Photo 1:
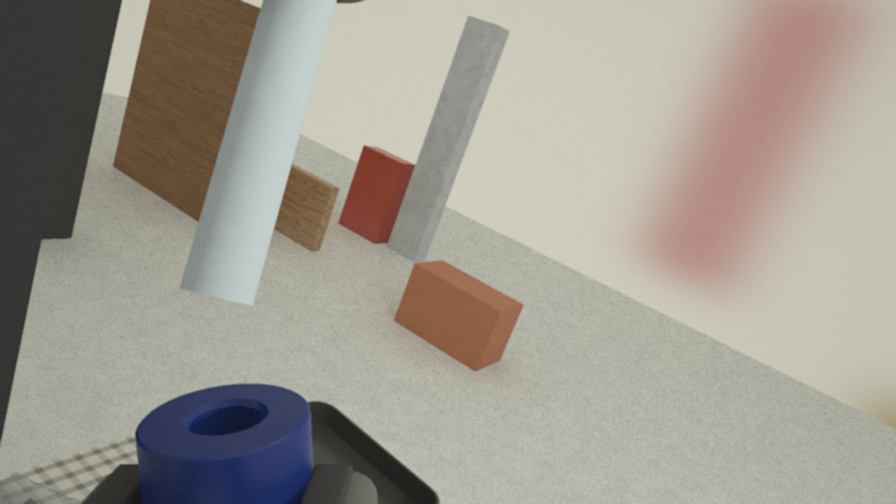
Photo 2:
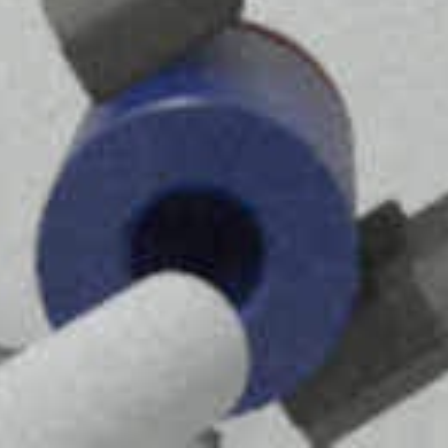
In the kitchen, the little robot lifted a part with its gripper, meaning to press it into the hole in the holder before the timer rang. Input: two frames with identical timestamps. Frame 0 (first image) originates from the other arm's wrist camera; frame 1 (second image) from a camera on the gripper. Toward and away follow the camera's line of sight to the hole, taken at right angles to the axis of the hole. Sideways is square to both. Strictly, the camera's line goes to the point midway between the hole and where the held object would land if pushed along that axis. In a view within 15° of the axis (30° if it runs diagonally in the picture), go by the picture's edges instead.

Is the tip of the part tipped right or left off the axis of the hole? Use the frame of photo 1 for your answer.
left
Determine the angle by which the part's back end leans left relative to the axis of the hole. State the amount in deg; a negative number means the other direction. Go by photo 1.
-19
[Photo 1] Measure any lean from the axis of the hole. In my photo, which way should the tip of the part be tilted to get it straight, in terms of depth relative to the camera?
Away from the camera
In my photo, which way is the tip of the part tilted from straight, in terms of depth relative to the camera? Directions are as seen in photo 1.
Toward the camera
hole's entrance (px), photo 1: (226, 415)
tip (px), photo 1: (216, 296)
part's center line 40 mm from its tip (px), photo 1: (284, 57)
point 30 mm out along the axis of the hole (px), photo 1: (212, 233)
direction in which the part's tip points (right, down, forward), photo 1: [-0.23, 0.97, -0.12]
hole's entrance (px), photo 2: (195, 261)
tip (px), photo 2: (179, 351)
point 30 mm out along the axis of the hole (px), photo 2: (168, 402)
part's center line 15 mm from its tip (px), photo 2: (77, 418)
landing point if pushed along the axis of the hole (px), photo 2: (196, 262)
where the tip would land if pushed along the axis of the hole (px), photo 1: (225, 415)
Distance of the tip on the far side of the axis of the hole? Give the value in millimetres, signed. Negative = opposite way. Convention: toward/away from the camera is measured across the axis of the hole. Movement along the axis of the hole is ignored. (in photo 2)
0.0
